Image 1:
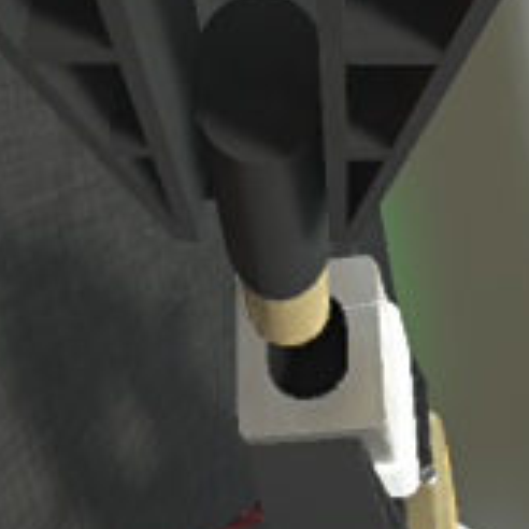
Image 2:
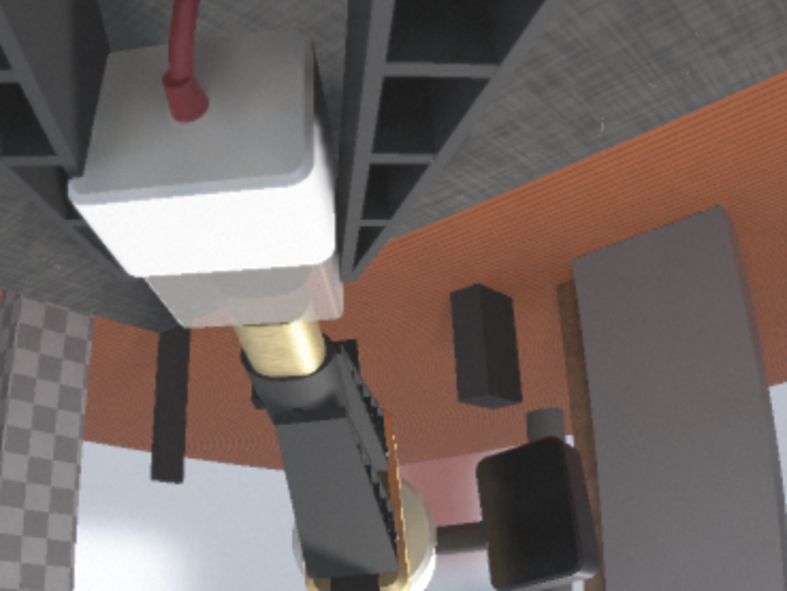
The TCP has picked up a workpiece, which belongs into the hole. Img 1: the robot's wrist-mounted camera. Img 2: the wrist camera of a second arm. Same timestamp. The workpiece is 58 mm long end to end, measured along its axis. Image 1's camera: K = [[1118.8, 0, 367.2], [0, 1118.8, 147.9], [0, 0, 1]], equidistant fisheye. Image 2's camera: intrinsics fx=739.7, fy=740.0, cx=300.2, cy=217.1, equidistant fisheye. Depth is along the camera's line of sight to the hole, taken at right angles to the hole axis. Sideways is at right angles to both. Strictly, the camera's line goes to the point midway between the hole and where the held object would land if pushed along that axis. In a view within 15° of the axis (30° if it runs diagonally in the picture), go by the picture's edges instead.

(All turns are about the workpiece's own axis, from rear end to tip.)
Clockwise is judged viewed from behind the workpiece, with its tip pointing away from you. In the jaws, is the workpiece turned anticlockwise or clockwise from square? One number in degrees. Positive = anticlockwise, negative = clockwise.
4
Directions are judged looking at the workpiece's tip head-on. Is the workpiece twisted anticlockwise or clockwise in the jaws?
Clockwise
